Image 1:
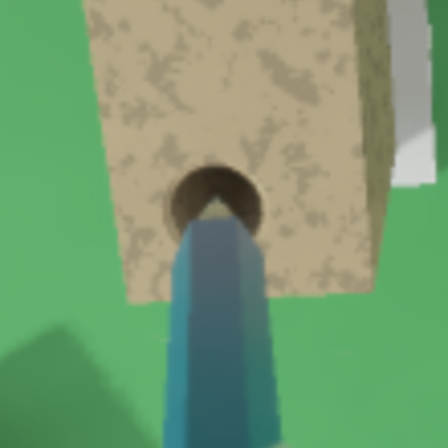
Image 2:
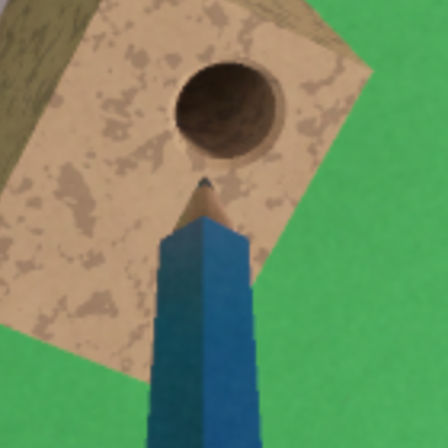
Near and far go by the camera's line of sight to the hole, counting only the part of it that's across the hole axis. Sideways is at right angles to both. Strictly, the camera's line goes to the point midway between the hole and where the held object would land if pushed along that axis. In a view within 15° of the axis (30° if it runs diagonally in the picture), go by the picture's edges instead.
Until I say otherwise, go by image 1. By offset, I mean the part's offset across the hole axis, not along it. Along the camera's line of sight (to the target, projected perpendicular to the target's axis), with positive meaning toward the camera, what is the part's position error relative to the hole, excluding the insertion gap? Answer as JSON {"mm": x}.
{"mm": 6.4}
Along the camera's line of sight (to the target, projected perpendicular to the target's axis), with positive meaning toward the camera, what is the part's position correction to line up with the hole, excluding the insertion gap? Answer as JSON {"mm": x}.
{"mm": -6.4}
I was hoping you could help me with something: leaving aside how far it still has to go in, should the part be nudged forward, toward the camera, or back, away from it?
back
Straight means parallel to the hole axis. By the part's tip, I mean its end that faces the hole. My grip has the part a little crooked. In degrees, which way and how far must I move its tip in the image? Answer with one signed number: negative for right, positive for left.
-6°
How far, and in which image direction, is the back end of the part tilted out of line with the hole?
6° to the right
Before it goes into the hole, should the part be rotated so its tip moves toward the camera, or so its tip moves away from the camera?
It should be rotated so its tip moves toward the camera.
